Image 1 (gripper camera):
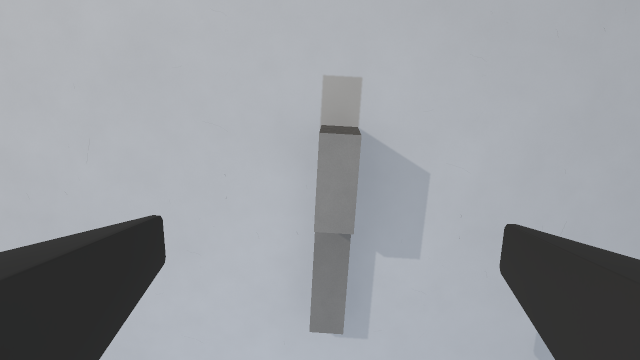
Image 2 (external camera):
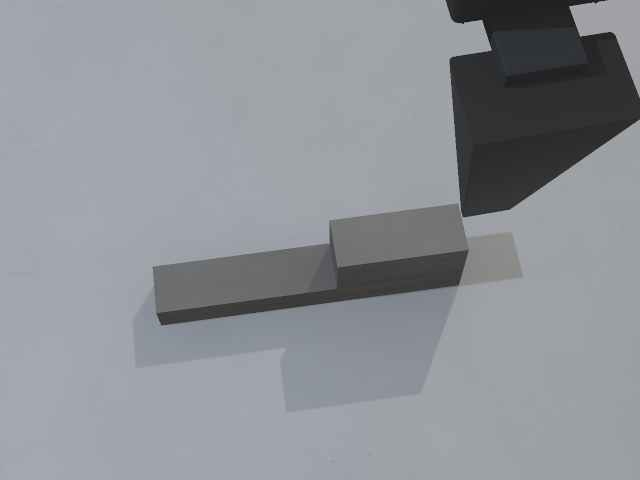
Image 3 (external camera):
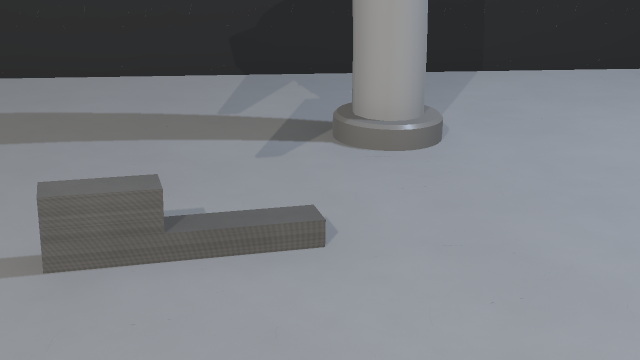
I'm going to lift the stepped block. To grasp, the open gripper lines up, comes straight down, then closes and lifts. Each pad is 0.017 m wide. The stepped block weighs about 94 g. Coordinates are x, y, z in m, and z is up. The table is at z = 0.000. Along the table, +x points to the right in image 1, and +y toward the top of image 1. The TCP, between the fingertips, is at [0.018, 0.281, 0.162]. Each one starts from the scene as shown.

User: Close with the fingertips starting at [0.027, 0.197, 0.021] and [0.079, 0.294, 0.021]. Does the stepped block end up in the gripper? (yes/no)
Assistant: no

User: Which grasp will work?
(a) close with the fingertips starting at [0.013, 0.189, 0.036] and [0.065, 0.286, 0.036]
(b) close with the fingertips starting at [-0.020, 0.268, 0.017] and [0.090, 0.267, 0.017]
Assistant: (b)

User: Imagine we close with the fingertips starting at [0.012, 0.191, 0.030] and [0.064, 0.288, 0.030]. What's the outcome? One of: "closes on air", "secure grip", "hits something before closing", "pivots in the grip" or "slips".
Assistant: slips

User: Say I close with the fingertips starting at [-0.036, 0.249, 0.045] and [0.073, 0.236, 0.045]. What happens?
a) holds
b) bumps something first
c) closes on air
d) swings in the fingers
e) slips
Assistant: c
